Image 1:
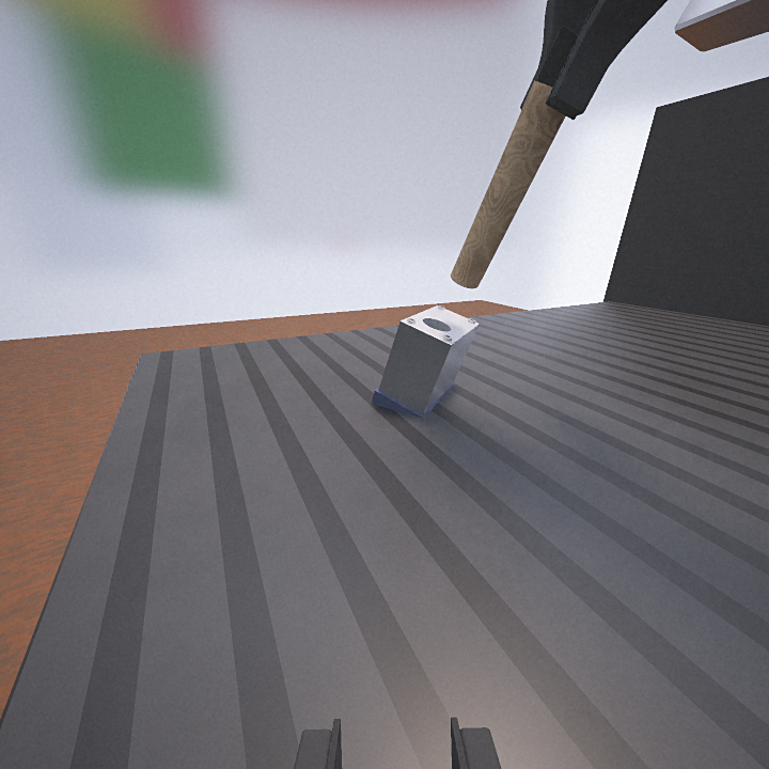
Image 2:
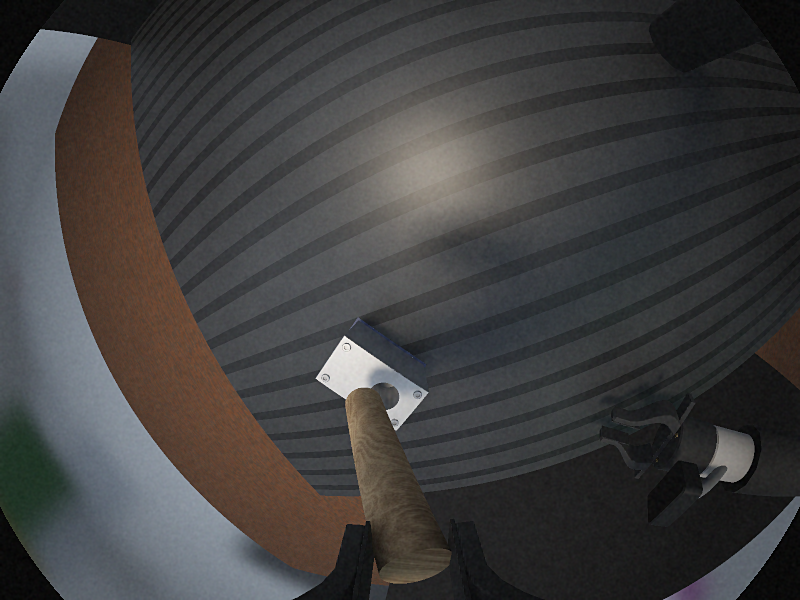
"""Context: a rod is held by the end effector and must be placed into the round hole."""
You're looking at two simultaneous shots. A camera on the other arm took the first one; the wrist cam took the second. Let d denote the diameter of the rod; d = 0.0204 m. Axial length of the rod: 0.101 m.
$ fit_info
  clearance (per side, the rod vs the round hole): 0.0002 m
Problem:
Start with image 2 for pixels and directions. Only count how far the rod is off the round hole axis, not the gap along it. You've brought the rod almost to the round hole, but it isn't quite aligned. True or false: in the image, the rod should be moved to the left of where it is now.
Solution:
False
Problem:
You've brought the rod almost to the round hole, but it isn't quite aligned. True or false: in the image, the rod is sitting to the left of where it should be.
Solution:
True
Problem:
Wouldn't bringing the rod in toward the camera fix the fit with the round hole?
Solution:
No
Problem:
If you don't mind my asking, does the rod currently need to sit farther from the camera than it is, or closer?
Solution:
farther
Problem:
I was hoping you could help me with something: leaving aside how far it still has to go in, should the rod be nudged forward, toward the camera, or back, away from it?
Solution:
back
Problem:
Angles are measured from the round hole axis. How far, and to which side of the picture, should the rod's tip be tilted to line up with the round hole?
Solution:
15° to the right
